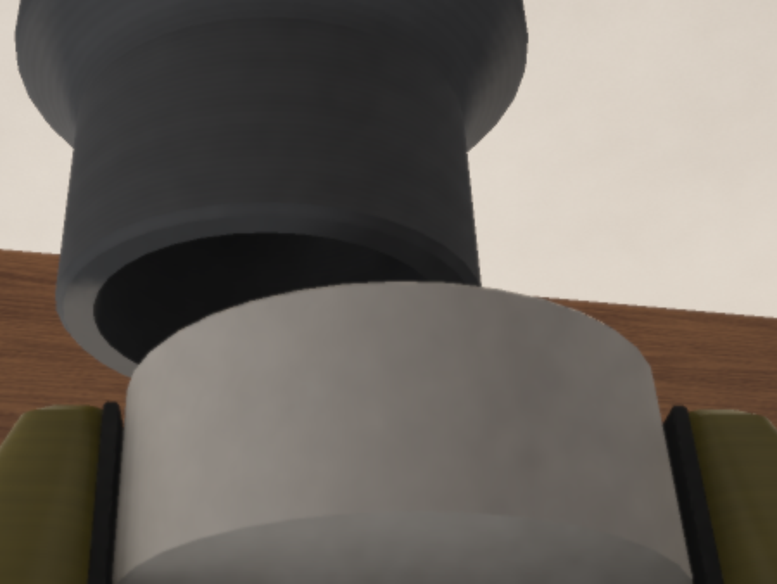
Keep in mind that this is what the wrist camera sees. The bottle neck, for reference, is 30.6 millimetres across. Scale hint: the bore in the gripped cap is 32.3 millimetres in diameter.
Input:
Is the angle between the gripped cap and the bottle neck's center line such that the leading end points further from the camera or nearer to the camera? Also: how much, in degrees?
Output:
0.0 deg
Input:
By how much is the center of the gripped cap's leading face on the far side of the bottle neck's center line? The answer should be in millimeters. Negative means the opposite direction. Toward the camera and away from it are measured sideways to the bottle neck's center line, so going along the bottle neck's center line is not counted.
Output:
-0.3
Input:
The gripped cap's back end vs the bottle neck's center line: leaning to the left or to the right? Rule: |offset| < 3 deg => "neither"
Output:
neither
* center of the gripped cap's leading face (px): (387, 402)
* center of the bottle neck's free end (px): (268, 320)
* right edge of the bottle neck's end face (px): (474, 318)
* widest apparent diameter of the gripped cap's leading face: 522 px
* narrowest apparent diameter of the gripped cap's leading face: 215 px
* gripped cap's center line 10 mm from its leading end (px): (396, 558)
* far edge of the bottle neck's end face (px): (276, 403)
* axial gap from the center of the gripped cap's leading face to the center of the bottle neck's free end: 6.2 mm
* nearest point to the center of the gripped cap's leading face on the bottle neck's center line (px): (267, 405)
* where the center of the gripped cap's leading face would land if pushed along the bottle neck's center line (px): (382, 317)
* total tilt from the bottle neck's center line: 0.2 deg
